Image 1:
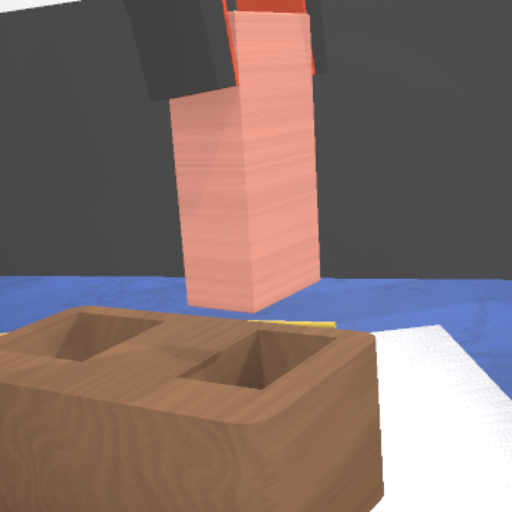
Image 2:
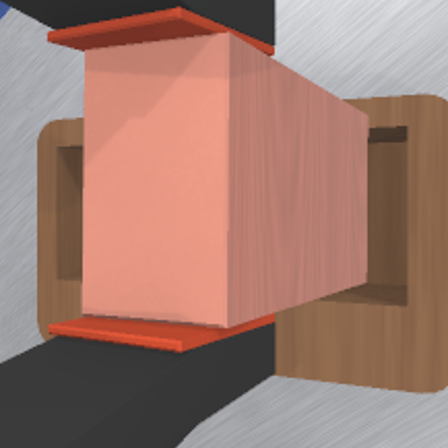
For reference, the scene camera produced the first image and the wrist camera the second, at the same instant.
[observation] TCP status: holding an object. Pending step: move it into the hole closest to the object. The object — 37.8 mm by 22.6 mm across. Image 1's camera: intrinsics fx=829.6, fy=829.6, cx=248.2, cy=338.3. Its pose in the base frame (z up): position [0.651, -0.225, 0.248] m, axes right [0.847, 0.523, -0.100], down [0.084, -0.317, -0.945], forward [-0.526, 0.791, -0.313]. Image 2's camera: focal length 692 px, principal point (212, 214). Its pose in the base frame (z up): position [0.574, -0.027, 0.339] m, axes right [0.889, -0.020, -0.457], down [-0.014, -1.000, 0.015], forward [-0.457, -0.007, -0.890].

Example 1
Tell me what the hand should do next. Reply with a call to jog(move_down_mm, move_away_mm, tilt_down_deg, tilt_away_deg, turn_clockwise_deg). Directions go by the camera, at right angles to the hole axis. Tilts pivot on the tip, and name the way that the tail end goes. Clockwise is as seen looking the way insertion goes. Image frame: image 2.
jog(4.3, -1.7, 1, 1, 0)
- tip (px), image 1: (256, 293)
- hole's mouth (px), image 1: (260, 356)
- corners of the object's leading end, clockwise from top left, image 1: (190, 306), (258, 276), (318, 281), (254, 313)
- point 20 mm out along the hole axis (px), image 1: (253, 291)
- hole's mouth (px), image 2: (349, 215)
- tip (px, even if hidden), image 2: (319, 199)
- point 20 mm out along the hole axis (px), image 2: (324, 217)
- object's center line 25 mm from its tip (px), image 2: (283, 195)
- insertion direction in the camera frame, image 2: [0.46, -0.02, 0.89]
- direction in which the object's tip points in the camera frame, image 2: [0.44, 0.01, 0.90]
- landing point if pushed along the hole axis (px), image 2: (342, 199)
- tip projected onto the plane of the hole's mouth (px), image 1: (262, 351)

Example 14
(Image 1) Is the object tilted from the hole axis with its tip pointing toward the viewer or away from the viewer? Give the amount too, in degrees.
1 deg toward

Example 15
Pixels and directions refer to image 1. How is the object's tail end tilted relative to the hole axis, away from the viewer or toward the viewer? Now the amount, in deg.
1 deg away

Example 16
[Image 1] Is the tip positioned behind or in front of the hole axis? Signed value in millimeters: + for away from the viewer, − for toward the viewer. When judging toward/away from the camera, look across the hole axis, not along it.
5

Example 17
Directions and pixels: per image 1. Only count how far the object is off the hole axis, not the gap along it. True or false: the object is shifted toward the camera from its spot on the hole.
False
